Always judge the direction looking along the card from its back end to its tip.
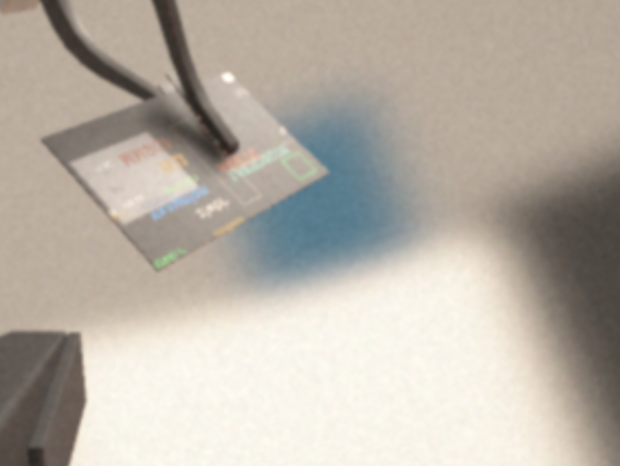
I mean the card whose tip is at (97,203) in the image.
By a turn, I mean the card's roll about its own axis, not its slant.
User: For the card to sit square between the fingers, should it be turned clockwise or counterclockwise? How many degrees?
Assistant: Counterclockwise, 9 deg
